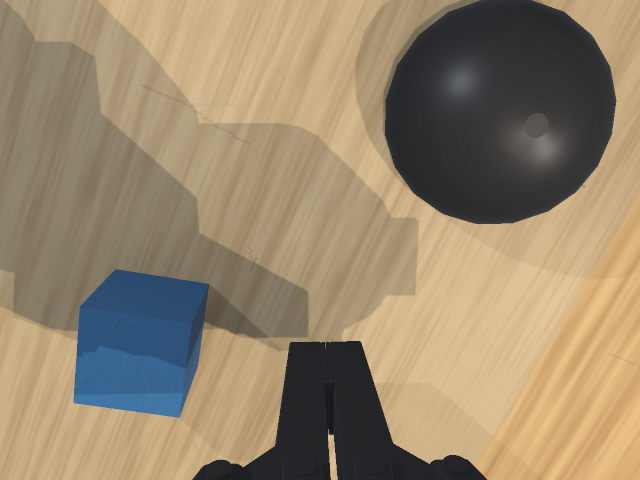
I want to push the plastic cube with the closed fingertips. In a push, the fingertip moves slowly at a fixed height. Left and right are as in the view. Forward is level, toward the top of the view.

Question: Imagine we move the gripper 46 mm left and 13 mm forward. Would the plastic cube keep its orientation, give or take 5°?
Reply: No.

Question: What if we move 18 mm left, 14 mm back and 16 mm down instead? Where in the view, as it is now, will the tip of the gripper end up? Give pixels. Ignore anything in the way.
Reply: (265, 381)
